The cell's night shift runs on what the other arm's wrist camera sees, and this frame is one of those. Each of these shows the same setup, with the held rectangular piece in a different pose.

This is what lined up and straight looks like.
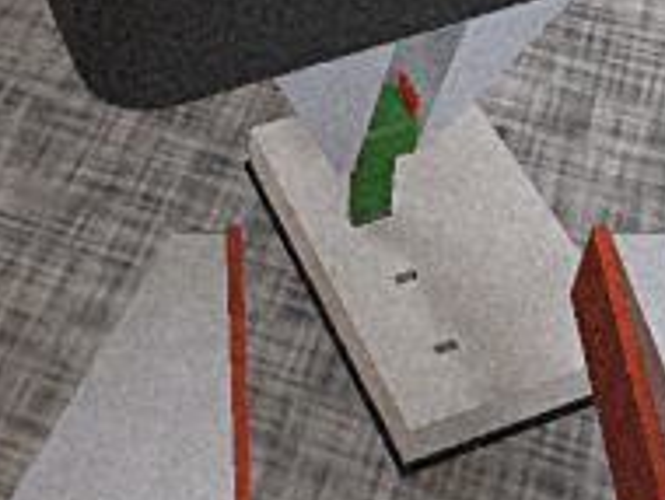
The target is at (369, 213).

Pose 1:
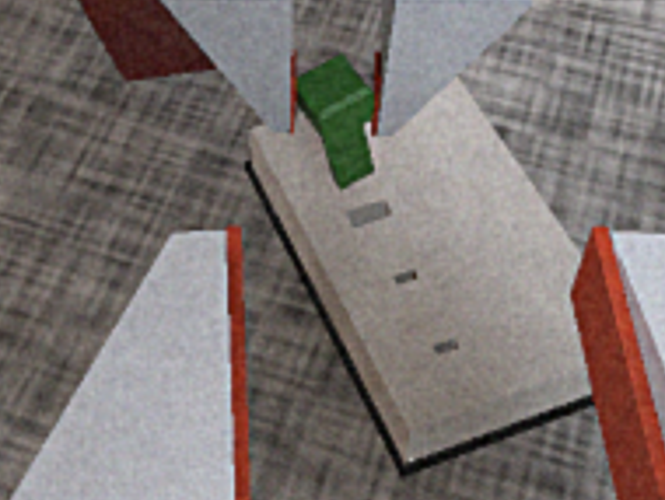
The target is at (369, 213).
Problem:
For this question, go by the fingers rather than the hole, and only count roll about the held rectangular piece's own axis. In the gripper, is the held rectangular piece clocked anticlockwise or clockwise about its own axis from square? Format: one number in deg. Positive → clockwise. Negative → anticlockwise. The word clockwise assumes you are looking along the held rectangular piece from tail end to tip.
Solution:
-29
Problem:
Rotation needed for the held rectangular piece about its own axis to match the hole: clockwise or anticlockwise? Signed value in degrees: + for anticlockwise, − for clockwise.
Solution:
-5
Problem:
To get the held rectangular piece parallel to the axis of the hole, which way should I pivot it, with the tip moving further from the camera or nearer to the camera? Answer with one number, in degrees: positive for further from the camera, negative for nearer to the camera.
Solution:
-6
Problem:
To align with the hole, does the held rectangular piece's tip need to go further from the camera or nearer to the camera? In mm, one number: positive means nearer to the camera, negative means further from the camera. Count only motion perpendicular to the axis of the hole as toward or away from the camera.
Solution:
1

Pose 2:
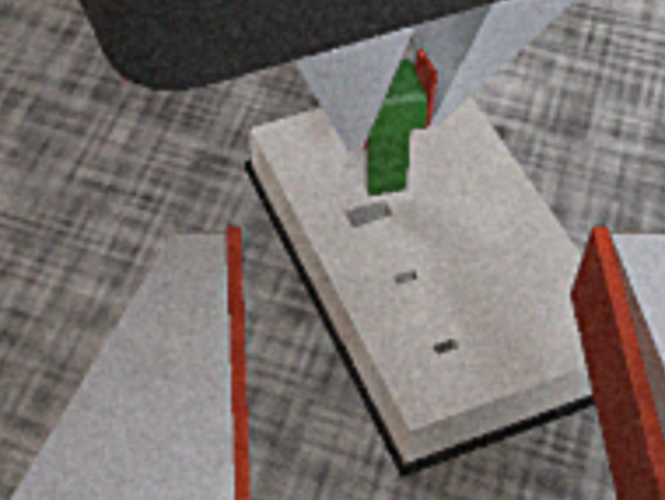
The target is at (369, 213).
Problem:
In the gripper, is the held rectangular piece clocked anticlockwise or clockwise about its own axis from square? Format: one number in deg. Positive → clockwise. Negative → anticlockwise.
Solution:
10
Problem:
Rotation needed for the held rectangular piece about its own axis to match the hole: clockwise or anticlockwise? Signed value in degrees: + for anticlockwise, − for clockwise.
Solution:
10
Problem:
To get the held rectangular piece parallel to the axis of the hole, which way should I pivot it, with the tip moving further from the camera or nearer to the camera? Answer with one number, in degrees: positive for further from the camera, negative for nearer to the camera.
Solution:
3
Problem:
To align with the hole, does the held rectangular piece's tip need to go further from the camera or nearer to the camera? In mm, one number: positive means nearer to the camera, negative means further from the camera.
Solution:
4

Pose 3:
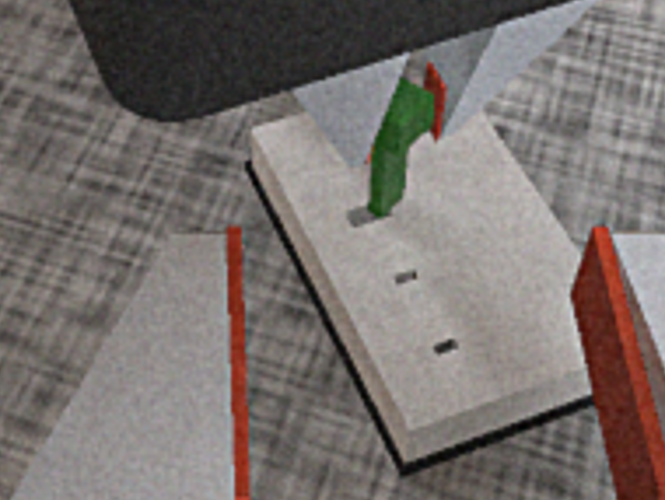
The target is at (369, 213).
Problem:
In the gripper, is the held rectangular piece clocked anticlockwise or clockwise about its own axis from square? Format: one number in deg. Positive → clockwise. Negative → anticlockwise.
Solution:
-27
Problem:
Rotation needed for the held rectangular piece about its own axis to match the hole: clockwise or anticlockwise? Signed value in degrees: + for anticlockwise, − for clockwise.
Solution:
-27
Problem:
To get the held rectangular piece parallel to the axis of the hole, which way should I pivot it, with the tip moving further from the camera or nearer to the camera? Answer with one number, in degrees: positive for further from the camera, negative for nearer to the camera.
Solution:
5
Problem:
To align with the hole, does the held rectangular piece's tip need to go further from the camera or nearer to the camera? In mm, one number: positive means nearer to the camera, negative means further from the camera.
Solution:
2

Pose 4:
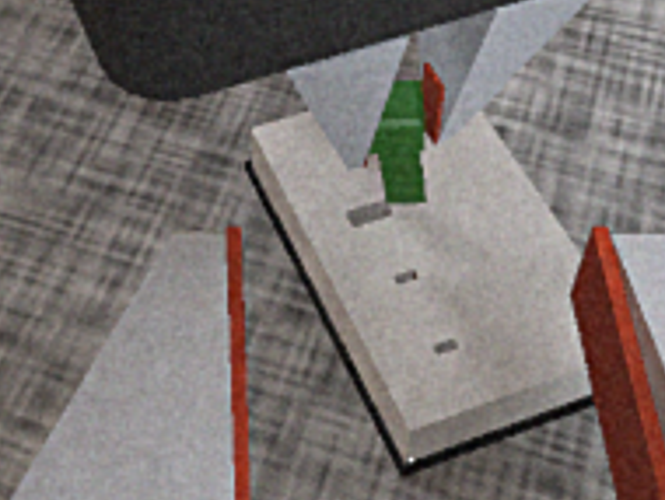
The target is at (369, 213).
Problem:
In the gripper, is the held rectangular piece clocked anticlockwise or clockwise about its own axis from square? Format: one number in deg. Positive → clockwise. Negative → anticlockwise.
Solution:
26
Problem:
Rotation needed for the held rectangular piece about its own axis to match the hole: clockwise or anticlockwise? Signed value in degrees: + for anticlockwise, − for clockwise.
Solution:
26
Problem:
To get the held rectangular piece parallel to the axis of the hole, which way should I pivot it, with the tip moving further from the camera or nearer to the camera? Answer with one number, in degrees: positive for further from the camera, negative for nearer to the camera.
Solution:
-3
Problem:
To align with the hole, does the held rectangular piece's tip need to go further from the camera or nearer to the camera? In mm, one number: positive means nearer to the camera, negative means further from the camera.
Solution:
3

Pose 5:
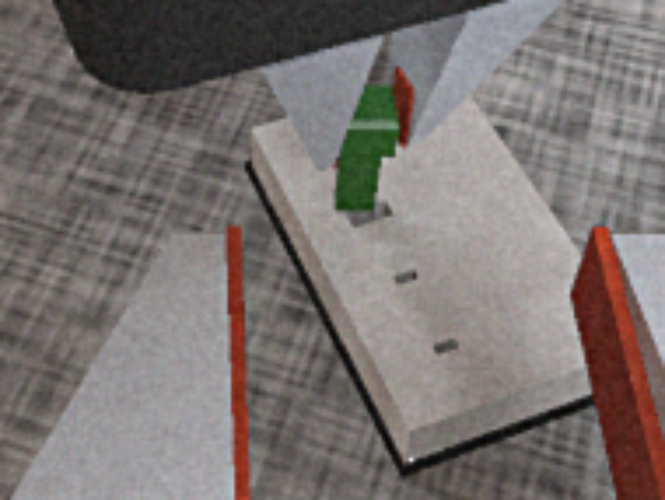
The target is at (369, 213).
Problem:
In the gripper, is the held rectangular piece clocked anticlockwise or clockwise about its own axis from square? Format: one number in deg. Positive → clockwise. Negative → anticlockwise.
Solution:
20
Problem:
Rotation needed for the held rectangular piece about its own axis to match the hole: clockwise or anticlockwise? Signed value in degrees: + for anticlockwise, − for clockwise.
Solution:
20
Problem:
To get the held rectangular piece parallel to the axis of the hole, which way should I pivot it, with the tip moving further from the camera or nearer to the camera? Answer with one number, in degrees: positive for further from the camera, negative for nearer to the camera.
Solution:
1
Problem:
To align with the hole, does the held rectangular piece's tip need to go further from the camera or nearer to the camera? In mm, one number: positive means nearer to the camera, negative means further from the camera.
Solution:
1

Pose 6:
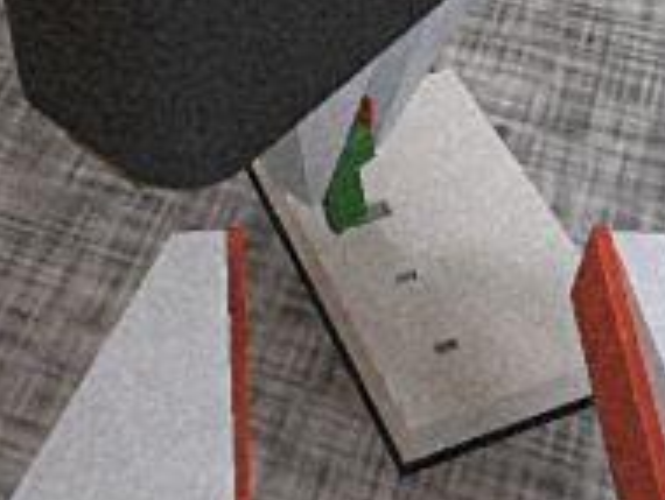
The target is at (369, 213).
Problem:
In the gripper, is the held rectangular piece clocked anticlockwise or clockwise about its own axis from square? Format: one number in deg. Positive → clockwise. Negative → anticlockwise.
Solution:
10
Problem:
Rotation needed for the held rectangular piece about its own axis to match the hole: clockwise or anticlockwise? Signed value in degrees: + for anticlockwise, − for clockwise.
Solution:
-16
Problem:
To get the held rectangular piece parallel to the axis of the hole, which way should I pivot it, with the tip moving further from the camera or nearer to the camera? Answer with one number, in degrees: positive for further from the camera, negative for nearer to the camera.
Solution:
-5
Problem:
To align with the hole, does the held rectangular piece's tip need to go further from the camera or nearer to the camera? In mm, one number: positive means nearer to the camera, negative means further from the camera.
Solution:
-3

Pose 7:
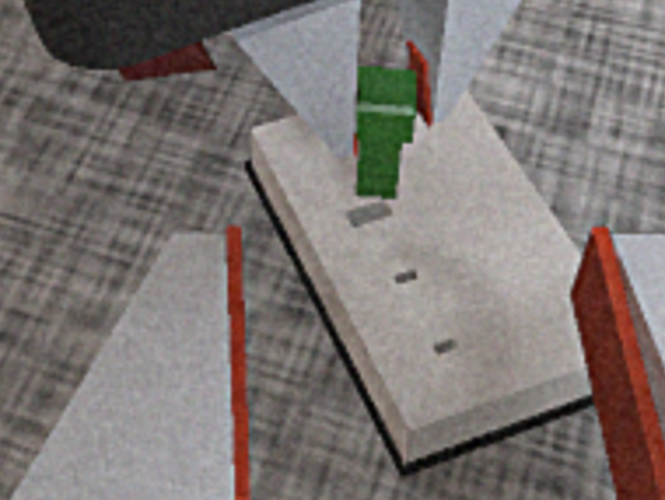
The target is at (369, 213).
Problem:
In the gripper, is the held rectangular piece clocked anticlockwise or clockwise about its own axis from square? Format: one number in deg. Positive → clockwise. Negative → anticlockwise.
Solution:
28
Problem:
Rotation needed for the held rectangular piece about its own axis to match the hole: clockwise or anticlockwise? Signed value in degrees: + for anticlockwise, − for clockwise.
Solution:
27
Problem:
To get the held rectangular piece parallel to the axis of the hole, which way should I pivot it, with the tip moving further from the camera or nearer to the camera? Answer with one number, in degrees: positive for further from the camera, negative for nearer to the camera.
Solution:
0
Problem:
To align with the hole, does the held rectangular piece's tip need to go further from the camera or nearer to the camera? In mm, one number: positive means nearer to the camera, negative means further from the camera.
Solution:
-2
